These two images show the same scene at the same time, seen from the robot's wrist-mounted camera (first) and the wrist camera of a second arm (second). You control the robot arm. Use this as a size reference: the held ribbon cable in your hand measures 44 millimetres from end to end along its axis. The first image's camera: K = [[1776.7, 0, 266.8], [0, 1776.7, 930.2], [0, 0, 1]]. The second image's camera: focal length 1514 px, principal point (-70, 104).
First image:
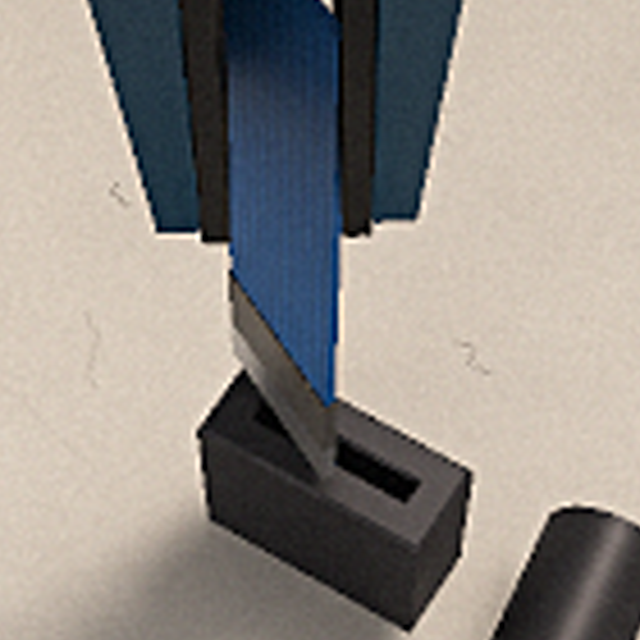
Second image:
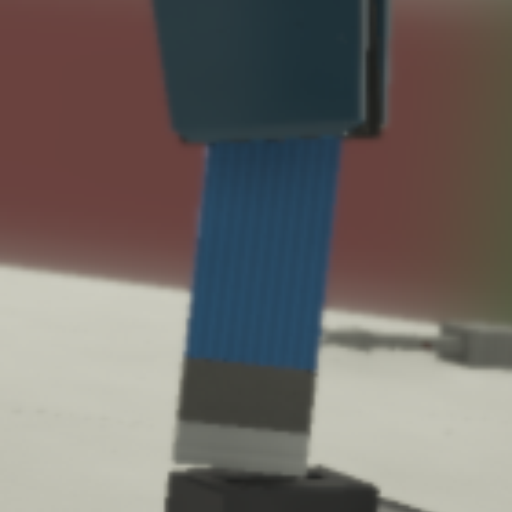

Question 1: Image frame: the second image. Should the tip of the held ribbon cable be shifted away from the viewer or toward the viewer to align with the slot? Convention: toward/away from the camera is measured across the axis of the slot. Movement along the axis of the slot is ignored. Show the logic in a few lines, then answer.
The second image: tip at (238, 468), slot at (275, 476)
The first image: tip at (282, 412), slot at (334, 448)
Let g be the gap along the axis, d the offset away from the second image's camera, and s the offset to the right in the second image
s ≈ -3.5 mm
In the second image it looks 0.2 mm out along the axis: 0.98 g + 0.2 d = 0.2
In the first image it looks -3.9 mm across the axis (right is positive): 0.97 d + 0.26 s = -3.9
Solving: g = 0.8 mm, d = -3.1 mm
=> away
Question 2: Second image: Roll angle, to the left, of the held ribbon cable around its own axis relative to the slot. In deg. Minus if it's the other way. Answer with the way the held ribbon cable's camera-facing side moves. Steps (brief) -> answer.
Across its tip, its midline runs from (172, 462) to (304, 475)
Matched to the slot, that would run from (185, 469) to (288, 468)
So it's rolled about 26° to the left
=> 26
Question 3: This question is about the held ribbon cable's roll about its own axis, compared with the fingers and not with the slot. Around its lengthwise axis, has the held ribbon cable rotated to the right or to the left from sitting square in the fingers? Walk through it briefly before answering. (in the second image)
Across its tip, its midline runs from (172, 462) to (304, 475)
Square in the fingers, that would run from (173, 455) to (306, 482)
So it's rolled about 30° to the right
=> right
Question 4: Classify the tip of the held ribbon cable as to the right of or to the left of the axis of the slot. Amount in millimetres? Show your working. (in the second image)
Tip at (238, 468), slot at (275, 476)
Gap along the axis ≈ 0.8 mm
Pushed straight in, it lands at (237, 477)
Its miss has a component of 38.0 px to the left
Scale that way ≈ 10.84 px/mm
Offset = 38.0 / 10.84 = 3.5 mm
=> 3.5 mm left
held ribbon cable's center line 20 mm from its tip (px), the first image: (281, 245)
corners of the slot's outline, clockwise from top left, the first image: (265, 397), (417, 481), (405, 500), (252, 415)
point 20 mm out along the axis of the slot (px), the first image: (335, 288)
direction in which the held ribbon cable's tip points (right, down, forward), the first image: [0.01, 0.25, 0.97]
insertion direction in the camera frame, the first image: [0.03, 0.25, 0.97]
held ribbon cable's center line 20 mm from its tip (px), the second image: (262, 257)
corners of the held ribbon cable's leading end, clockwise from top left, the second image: (170, 460), (302, 474), (305, 477), (173, 463)
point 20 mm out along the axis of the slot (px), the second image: (298, 269)
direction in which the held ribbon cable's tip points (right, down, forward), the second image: [-0.12, 0.99, -0.02]
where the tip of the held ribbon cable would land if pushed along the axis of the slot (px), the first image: (283, 417)
